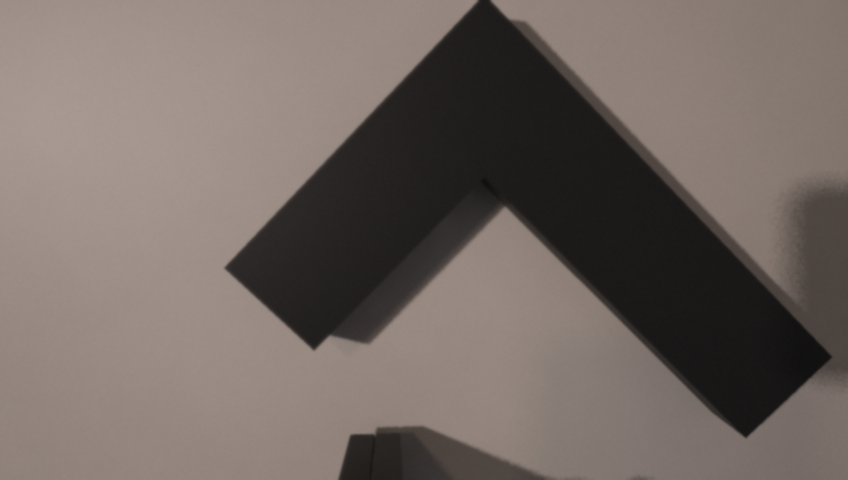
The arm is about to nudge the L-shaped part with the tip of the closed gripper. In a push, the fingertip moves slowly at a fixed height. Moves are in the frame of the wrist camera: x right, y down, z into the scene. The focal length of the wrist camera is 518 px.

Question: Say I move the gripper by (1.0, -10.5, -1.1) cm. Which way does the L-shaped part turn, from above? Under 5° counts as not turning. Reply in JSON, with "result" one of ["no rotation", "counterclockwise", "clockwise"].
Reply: {"result": "clockwise"}
